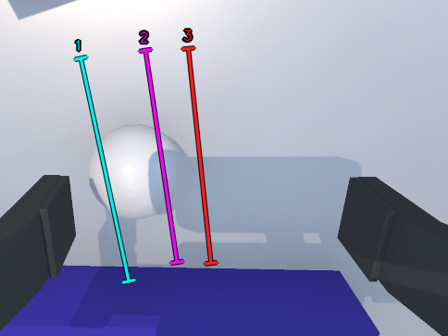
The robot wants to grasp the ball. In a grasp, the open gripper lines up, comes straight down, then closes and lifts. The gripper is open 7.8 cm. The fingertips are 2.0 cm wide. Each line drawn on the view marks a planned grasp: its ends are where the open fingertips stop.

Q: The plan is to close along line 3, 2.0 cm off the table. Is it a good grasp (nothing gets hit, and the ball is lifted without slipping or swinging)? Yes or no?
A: No
